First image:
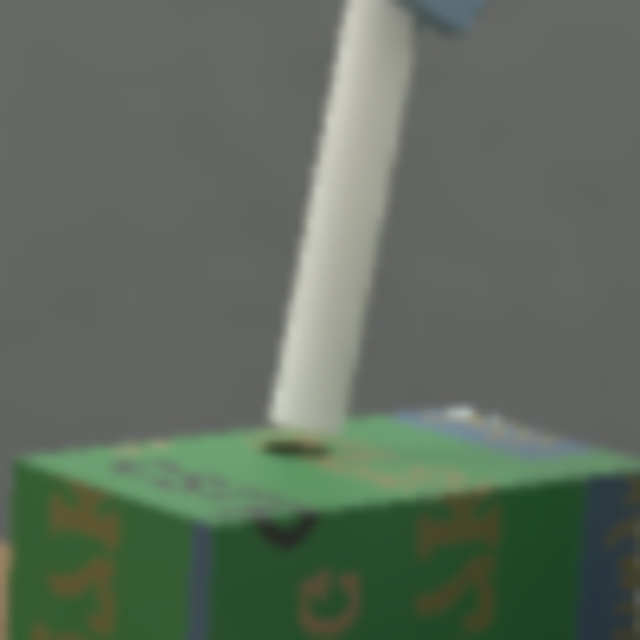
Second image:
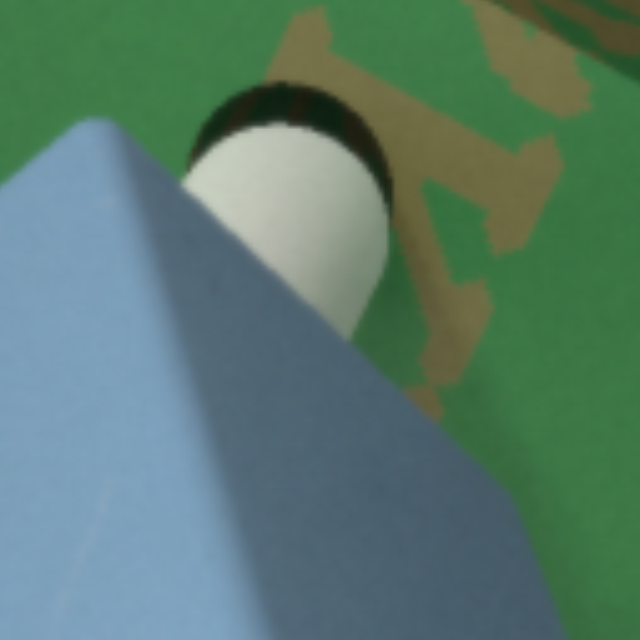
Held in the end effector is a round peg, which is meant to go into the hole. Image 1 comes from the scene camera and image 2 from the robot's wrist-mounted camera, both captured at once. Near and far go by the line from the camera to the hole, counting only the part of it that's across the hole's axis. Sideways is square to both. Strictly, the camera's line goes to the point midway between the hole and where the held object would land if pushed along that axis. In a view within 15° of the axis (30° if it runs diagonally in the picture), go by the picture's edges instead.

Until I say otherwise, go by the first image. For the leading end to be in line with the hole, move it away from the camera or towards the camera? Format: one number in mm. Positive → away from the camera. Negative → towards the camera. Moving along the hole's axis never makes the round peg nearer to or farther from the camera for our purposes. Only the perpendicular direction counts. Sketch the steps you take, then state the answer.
The first image: leading end at (306, 428), hole at (294, 450)
The second image: leading end at (281, 231), hole at (288, 192)
Let g be the gap along the axis, d the offset away from the first image's camera, and s the offset to the right in the first image
s ≈ 1.2 mm
In the first image it looks 2.6 mm out along the axis: 0.98 g + 0.21 d = 2.6
In the second image it looks 1.0 mm out along the axis: 0.4 g - 0.92 d + 0.08 s = 1.0
Solving: g = 2.6 mm, d = 0.2 mm
=> -0.2
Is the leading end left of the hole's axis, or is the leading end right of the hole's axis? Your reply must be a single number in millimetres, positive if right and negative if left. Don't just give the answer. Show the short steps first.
Leading end at (306, 428), hole at (294, 450)
Gap along the axis ≈ 2.6 mm
Pushed straight in, it lands at (305, 450)
Its miss has a component of 10.4 px right
Scale that way ≈ 8.36 px/mm
Offset = 10.4 / 8.36 = 1.2 mm
=> 1.2
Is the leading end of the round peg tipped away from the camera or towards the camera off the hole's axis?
towards
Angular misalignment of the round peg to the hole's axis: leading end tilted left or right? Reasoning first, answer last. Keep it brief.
Leading end at (306, 428)
50 mm back along its center line: (383, 15)
If it were straight, that would be at (329, 11)
The difference has a component of 54.3 px right
At about 8.47 px/mm, that's 54.3 / 8.47 = 6.4 mm
Its back end leans asin(6.4 / 50) = 7° that way, so its leading end points left
=> left
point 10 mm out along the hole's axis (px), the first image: (299, 368)
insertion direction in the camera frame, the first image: [-0.05, 0.97, 0.23]
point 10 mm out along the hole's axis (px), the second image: (196, 239)
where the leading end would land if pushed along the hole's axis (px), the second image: (304, 219)
